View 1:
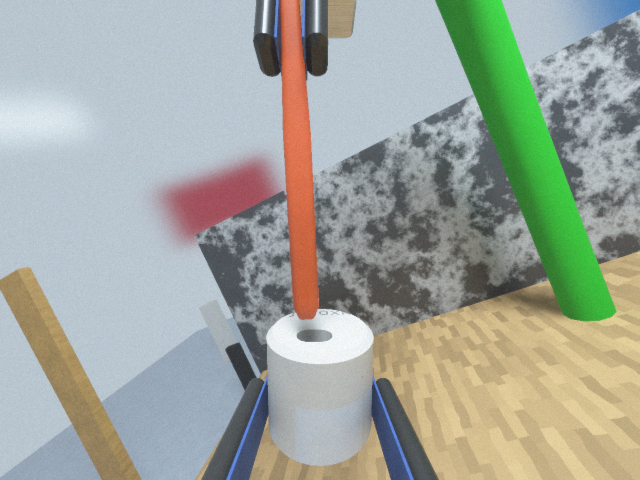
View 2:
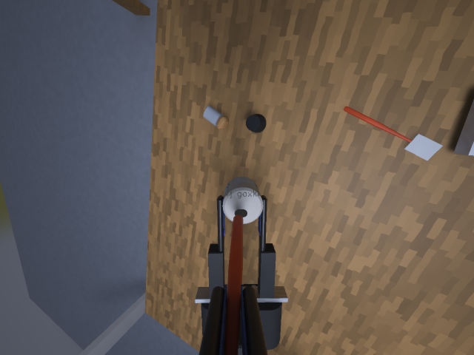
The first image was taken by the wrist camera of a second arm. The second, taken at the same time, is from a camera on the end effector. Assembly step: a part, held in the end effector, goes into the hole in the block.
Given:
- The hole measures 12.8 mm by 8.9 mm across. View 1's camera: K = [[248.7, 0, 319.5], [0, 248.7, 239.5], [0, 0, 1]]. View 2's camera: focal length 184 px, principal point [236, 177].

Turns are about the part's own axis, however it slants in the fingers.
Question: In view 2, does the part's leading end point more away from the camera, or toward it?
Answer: Away
